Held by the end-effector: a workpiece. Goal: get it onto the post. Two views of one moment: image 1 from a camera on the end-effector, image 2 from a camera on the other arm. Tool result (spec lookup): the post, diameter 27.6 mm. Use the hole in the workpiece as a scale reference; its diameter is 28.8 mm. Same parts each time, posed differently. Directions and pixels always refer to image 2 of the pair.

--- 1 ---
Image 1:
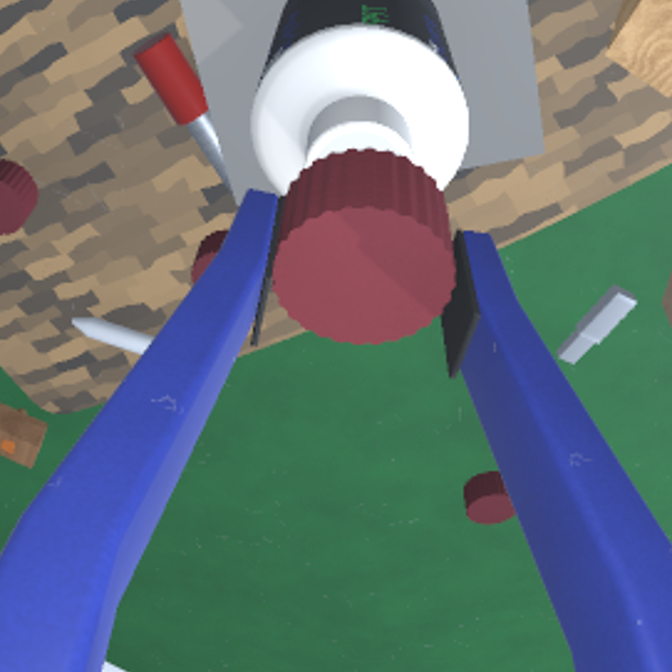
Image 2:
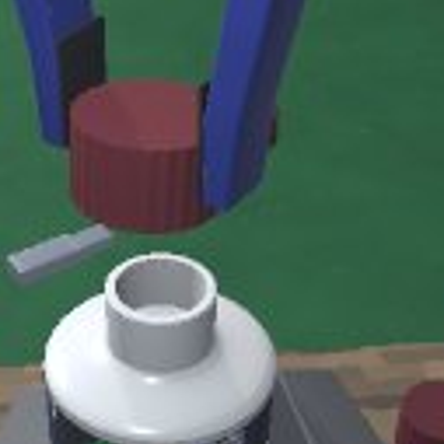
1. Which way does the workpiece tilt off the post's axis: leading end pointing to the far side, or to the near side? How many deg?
3.3 deg to the near side
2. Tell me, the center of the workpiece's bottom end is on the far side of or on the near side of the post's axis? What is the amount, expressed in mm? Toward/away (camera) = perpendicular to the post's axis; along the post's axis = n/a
5.1 mm to the near side
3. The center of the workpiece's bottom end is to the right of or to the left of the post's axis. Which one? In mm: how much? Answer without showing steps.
3.2 mm left
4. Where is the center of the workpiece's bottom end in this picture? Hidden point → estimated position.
[147, 193]
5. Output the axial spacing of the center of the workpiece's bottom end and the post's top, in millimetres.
30.9

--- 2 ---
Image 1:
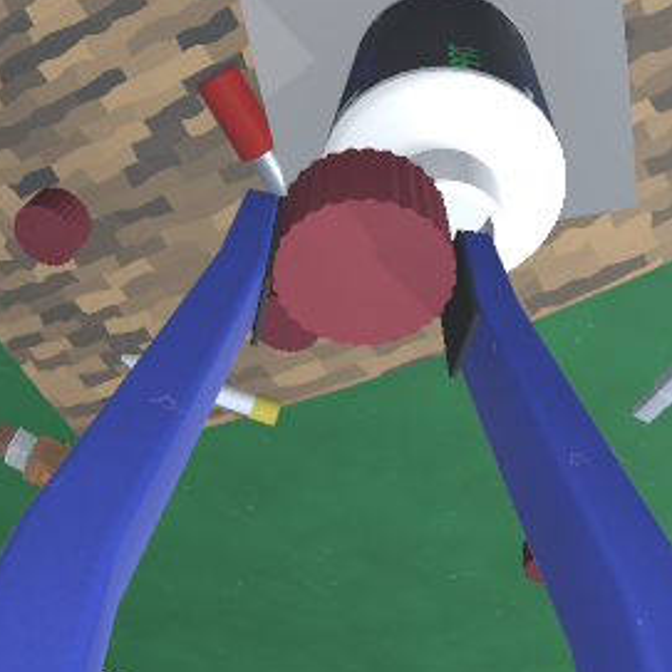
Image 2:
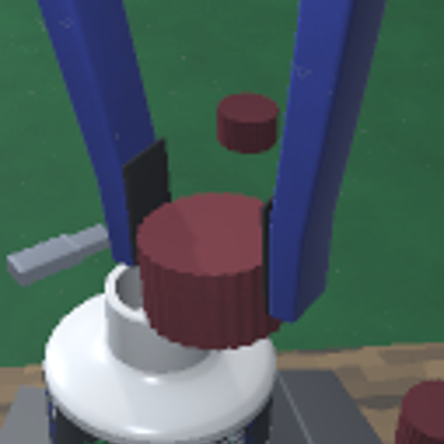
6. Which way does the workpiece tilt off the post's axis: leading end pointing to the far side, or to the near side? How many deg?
3.7 deg to the near side
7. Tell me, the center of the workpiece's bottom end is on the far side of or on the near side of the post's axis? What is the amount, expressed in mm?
11.2 mm to the near side
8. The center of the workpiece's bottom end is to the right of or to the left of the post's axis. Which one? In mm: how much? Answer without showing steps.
13.6 mm right
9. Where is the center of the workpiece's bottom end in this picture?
[217, 305]
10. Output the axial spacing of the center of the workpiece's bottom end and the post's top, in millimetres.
4.0

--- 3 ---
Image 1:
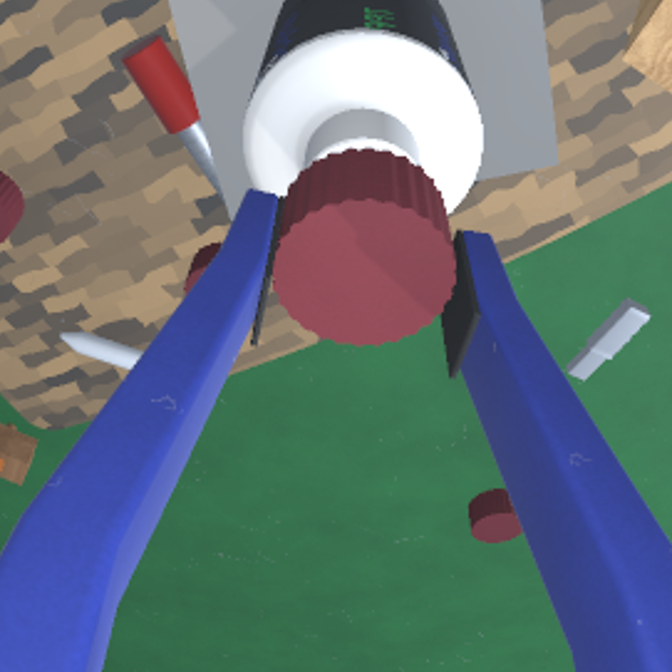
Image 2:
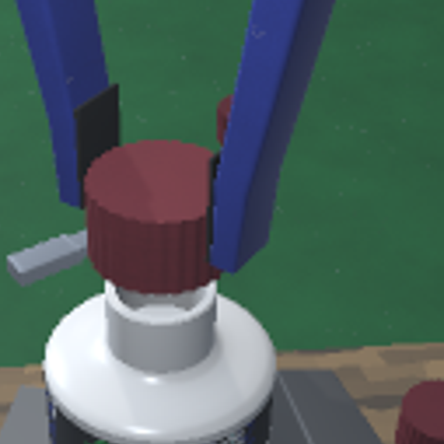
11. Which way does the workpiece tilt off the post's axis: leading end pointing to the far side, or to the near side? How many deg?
0.1 deg to the near side
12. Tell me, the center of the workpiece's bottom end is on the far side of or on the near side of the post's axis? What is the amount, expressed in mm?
0.2 mm to the near side
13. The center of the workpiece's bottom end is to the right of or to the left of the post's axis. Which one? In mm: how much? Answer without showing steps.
0.2 mm left
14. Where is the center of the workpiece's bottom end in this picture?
[160, 250]
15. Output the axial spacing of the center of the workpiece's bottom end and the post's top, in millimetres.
11.3

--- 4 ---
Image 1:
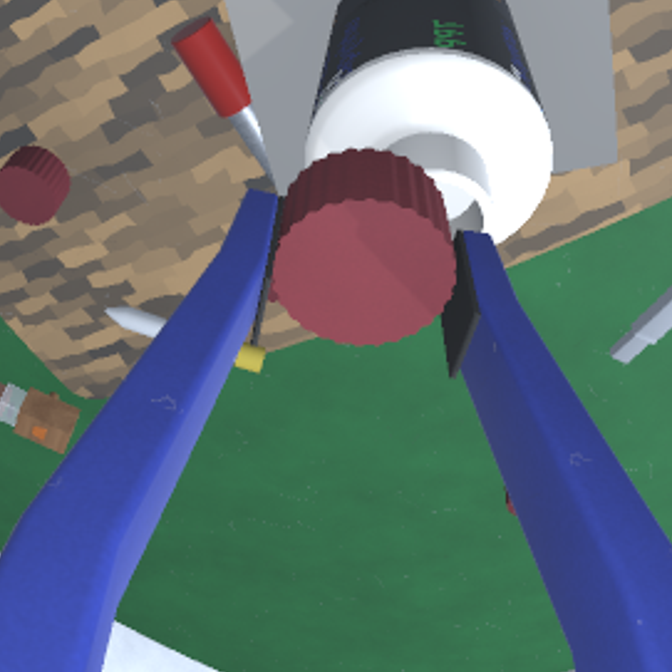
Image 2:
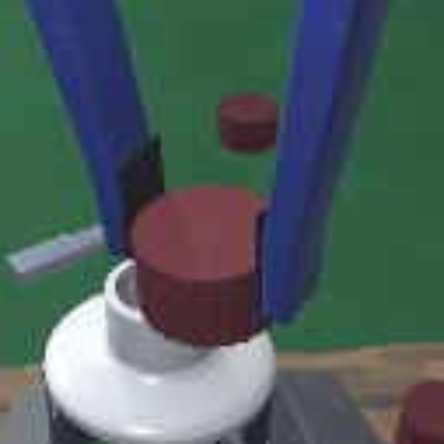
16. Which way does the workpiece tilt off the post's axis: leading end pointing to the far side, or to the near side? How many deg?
2.9 deg to the far side
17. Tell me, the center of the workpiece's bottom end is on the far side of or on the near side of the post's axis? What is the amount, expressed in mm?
8.3 mm to the near side
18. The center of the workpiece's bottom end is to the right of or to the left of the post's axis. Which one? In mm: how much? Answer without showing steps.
12.2 mm right
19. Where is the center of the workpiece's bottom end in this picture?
[211, 297]
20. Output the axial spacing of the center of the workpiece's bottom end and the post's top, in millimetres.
4.0
